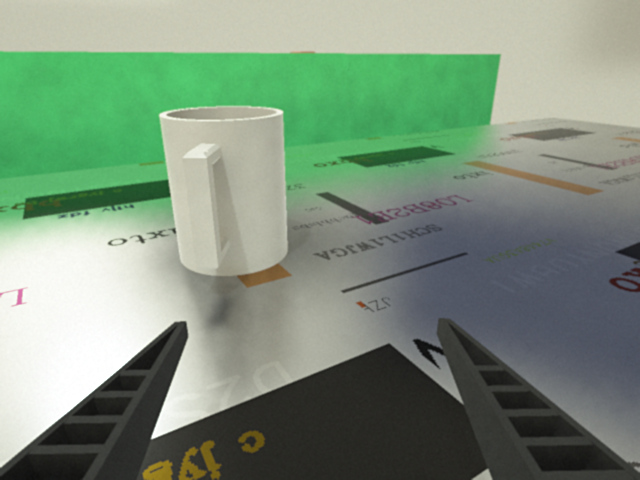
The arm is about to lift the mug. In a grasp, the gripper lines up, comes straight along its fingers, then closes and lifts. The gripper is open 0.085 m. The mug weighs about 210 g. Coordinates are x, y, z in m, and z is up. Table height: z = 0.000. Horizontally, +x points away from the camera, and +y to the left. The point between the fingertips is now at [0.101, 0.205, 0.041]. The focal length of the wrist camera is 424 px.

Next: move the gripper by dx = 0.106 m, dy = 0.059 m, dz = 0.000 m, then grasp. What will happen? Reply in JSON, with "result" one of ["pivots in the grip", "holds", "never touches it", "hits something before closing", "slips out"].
{"result": "holds"}

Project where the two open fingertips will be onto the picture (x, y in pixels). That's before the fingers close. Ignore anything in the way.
[138, 219] and [287, 218]

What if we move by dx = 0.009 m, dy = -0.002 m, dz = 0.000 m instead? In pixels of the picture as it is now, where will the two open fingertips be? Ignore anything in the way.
[199, 313] and [435, 311]

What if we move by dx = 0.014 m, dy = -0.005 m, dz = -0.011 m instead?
[214, 331] and [436, 328]

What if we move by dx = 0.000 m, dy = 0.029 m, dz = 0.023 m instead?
[88, 269] and [355, 267]

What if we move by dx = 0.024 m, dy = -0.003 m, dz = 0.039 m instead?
[201, 197] and [440, 195]
